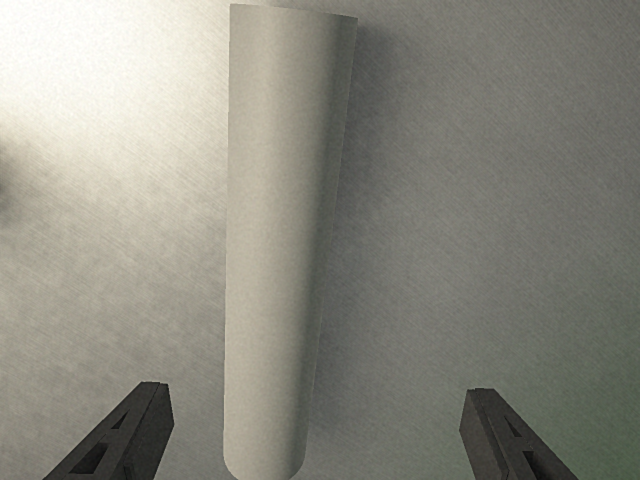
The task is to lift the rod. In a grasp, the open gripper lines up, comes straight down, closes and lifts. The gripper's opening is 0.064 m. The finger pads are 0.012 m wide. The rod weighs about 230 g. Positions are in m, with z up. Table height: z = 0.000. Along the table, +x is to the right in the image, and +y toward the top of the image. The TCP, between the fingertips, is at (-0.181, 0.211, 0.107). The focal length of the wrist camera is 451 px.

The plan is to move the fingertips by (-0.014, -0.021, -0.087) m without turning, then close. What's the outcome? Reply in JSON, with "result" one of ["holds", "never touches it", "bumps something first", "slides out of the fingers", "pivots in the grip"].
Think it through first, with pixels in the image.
Open fingertips: (210, 286) and (364, 289)
Their height above the table: 0.019 m
Way in: clear.
The fingers overlap it by 0.021 m from their tips.
Width at the pads: 0.040 m
Once gripped, the pads press on it head-on.
Weight: about 230 g
Center of mass: (276, 279), 0.005 m horizontally from the middle of where it's gripped
The pads can hold that.
Answer: {"result": "holds"}

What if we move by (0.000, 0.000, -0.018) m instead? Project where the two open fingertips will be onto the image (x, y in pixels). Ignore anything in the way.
(193, 351) and (442, 356)

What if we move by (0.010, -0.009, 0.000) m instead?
(221, 434) and (501, 439)

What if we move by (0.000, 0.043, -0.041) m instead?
(198, 164) and (439, 169)

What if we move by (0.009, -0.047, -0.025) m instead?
(244, 456) and (447, 460)

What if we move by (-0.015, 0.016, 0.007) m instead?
(71, 370) and (405, 377)

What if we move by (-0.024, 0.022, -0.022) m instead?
(88, 269) and (350, 274)
